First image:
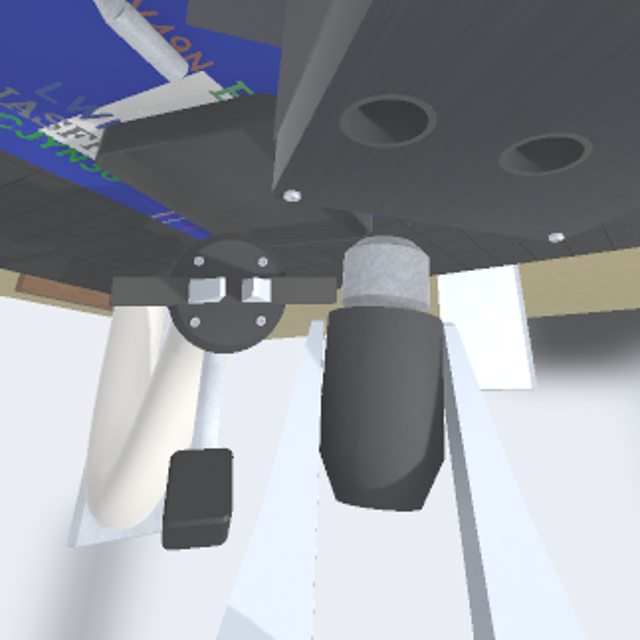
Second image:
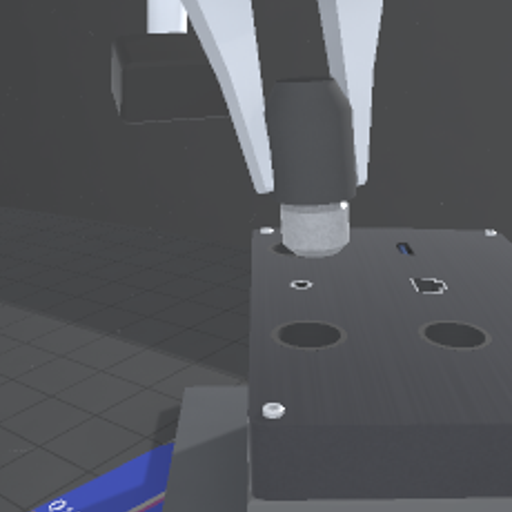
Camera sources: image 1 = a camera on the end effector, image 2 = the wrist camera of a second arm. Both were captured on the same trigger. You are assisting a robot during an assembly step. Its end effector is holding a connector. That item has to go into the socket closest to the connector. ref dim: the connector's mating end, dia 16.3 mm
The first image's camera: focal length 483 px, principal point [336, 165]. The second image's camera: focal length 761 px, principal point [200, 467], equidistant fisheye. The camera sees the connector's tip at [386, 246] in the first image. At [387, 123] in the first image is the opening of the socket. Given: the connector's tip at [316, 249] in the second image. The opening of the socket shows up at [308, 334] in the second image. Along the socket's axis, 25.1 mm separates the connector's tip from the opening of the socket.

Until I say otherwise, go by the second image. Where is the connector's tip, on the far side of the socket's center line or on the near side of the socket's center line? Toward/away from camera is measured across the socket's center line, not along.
near side
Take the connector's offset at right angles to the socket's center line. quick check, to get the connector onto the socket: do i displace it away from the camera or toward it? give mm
away from the camera, 5.5 mm
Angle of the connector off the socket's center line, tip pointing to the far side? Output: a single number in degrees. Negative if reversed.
1.1
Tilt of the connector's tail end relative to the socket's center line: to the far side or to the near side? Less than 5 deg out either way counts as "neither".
neither
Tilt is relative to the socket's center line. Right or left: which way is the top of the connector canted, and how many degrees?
Left, 3.1 degrees
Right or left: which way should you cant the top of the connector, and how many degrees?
Right, 3.1 degrees
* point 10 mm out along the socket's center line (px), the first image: [389, 164]
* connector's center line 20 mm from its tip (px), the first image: [383, 353]
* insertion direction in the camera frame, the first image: [0.02, -0.88, 0.47]
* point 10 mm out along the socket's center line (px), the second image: [309, 299]
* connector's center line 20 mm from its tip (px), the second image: [311, 170]
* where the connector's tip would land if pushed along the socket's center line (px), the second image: [316, 343]
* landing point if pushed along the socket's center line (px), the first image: [384, 137]
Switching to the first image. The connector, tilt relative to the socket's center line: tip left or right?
right
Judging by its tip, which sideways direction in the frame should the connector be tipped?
Left
